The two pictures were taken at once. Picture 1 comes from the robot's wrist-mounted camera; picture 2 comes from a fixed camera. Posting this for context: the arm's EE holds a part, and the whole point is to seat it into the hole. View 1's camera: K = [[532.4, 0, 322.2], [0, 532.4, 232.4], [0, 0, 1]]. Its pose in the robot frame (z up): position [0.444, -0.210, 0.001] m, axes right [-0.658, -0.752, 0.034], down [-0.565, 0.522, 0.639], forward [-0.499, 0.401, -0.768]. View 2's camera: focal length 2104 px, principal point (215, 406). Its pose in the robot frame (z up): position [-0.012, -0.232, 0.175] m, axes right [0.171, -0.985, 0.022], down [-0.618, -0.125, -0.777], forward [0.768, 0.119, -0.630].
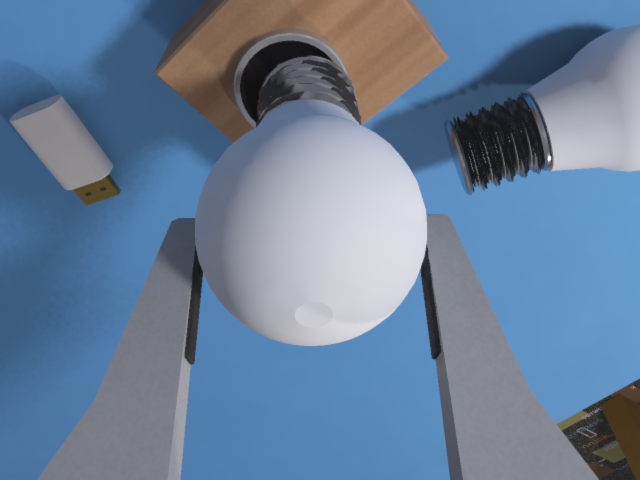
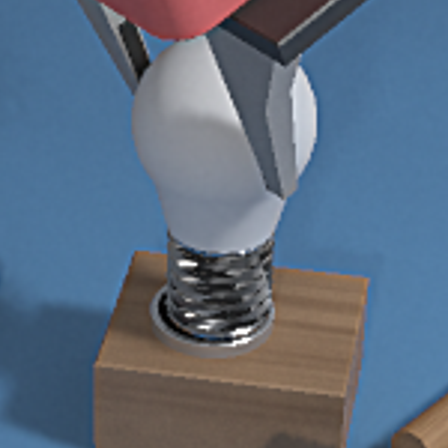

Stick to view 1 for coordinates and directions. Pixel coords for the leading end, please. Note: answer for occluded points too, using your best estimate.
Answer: (307, 101)
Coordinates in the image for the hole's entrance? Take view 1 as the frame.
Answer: (291, 91)
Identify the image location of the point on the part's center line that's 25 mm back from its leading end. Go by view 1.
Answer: (309, 150)
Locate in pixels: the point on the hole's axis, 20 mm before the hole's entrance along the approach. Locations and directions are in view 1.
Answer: (290, 128)
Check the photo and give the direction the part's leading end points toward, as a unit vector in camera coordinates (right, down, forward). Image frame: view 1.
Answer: [-0.03, -0.64, 0.77]
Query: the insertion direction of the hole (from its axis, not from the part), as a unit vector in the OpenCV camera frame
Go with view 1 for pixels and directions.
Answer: [-0.03, -0.64, 0.77]
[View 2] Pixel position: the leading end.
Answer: (218, 310)
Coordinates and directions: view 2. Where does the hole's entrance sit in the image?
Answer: (212, 307)
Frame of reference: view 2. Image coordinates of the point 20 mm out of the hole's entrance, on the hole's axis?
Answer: (214, 240)
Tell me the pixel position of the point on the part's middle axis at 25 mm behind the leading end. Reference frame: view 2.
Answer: (221, 225)
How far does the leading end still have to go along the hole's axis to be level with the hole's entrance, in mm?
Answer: 2.4 mm
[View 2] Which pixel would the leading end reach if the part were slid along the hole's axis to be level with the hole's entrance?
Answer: (218, 318)
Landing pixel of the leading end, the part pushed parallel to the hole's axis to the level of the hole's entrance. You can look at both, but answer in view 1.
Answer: (307, 96)
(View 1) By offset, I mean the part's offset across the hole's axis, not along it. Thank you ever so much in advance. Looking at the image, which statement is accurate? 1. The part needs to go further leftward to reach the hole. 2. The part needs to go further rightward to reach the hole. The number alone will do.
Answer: 1
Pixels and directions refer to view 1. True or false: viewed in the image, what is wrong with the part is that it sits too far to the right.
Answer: True
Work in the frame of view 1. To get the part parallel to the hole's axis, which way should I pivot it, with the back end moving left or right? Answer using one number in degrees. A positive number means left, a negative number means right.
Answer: 0
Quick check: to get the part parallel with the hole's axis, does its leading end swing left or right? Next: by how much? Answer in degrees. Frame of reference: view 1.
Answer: 0°
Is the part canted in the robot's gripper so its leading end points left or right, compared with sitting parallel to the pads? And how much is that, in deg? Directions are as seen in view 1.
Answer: 0°
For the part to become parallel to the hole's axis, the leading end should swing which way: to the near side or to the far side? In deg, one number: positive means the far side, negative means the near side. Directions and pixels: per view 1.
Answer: 0
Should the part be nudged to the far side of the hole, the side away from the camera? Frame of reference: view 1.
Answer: No
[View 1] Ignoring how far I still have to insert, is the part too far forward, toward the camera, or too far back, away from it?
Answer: It's too far back.
